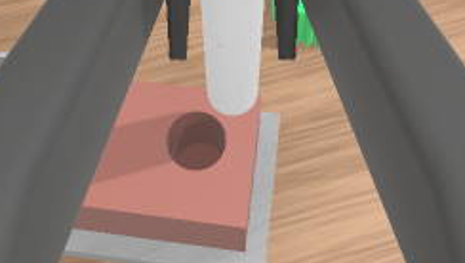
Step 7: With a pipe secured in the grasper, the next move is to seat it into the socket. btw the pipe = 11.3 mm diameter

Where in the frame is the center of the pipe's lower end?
[232, 90]
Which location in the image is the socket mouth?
[196, 140]
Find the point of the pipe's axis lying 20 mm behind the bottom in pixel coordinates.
[232, 56]
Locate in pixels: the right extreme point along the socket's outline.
[226, 137]
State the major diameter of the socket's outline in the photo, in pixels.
60
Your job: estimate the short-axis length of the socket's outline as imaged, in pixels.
58
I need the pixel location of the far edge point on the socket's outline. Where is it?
[194, 111]
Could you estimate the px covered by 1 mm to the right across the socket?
4.1
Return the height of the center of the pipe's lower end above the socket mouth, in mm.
21.9
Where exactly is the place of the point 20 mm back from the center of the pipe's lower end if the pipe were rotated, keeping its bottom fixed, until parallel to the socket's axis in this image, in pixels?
[231, 55]
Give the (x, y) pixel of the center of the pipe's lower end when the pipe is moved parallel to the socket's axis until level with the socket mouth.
[233, 123]
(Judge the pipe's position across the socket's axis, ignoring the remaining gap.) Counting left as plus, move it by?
9.3 mm
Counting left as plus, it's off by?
-9.3 mm
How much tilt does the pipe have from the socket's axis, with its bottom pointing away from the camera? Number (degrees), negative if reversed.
1
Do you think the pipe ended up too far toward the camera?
No
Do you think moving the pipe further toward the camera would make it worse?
No
